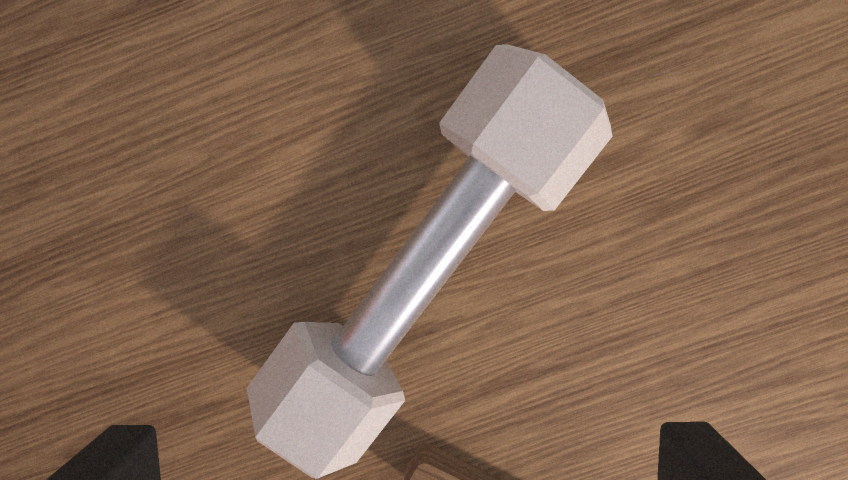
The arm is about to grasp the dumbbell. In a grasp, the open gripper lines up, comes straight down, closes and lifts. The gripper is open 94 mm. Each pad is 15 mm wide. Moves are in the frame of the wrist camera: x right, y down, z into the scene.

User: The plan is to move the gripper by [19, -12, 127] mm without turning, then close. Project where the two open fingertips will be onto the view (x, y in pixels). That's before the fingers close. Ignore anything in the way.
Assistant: [351, 314] and [572, 312]

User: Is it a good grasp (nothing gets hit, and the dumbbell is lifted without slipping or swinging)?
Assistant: No
